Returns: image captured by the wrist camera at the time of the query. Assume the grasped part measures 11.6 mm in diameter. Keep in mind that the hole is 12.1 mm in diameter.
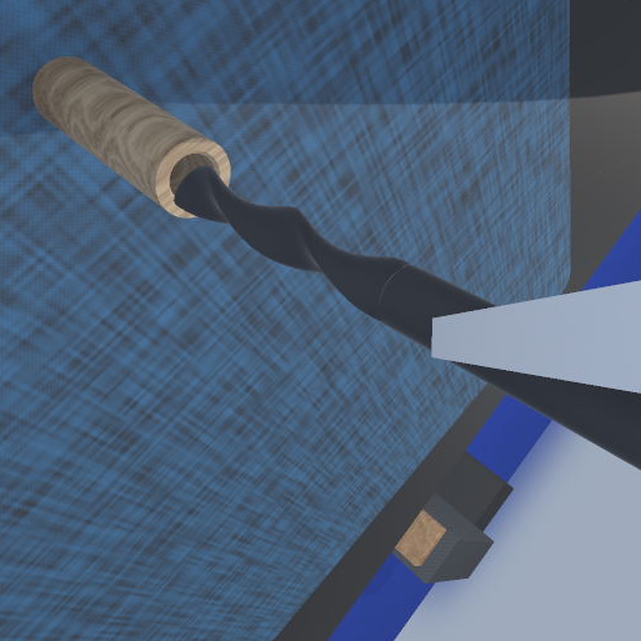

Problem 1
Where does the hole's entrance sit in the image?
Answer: (194, 179)
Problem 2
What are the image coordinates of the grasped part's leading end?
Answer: (192, 185)
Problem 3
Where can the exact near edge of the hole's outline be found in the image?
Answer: (176, 166)
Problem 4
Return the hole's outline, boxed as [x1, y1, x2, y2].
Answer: [171, 154, 216, 203]
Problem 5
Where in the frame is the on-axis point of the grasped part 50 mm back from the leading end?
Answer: (345, 266)
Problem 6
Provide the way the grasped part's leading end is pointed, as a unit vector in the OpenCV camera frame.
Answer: [-0.76, -0.42, 0.50]
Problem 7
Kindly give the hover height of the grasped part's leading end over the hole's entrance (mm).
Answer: 6.3 mm
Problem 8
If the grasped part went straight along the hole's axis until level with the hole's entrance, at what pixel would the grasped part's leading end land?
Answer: (176, 174)
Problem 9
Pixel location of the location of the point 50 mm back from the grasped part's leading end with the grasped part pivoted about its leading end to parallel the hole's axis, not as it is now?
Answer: (343, 291)
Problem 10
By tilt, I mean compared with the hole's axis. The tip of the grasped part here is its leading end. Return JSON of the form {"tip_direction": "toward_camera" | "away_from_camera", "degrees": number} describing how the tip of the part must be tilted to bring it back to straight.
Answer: {"tip_direction": "toward_camera", "degrees": 4}
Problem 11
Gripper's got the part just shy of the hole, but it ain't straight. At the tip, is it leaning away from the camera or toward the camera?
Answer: Away
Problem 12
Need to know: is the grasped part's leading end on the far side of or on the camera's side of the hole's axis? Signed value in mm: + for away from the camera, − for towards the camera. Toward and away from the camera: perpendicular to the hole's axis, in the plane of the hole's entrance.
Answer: -4.9
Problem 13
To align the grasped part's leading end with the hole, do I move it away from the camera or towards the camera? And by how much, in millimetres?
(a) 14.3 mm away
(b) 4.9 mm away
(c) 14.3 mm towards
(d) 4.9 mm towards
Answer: b
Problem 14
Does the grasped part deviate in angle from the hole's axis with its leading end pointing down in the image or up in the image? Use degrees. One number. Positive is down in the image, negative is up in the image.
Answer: 5
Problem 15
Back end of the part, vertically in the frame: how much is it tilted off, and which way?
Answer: 5°, up
